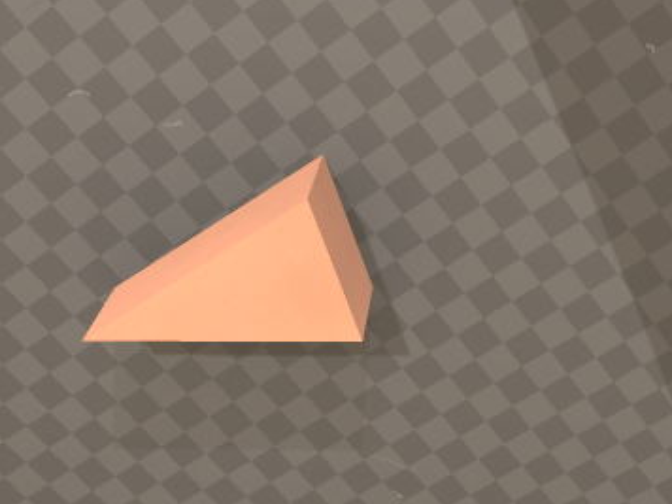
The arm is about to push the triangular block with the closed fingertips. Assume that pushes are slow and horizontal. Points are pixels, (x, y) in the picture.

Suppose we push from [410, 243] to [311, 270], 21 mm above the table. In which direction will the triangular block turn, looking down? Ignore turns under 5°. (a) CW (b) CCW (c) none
c
